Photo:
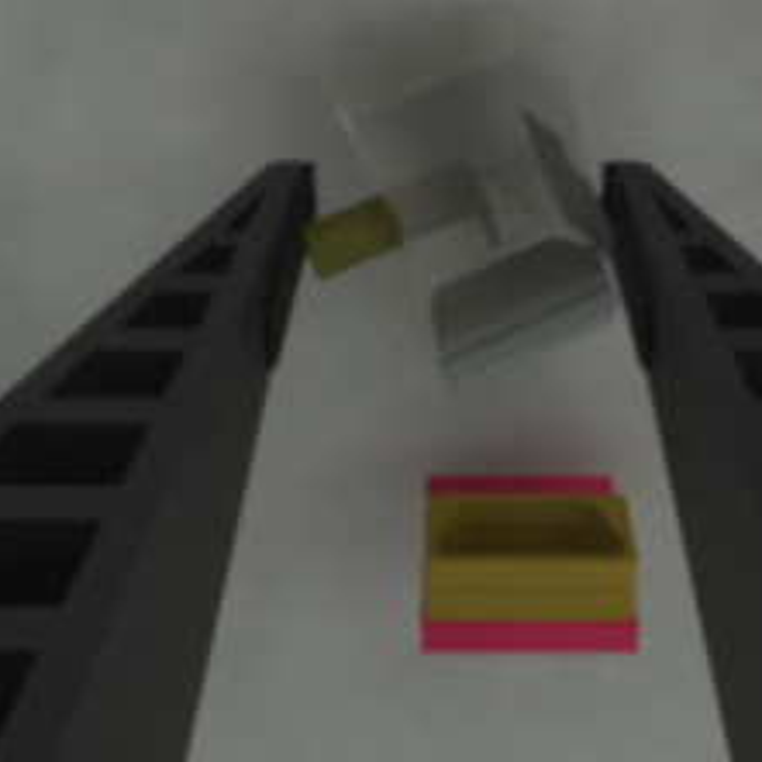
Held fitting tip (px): (527, 343)
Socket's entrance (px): (528, 526)
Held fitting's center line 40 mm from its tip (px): (433, 59)
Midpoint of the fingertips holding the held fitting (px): (458, 187)
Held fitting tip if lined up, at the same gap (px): (531, 351)
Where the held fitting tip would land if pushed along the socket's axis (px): (524, 516)

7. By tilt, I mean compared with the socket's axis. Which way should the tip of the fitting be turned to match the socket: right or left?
Left

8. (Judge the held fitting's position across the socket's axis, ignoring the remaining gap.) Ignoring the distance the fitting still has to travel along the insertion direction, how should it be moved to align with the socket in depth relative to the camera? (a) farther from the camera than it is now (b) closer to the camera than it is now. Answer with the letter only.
b

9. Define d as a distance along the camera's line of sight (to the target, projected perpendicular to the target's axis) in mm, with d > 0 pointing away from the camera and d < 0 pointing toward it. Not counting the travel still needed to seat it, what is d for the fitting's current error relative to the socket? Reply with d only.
1.8

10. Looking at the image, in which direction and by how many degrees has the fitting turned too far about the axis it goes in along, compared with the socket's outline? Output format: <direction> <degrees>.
counterclockwise 18

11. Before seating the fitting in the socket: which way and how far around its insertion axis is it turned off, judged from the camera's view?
counterclockwise 18°
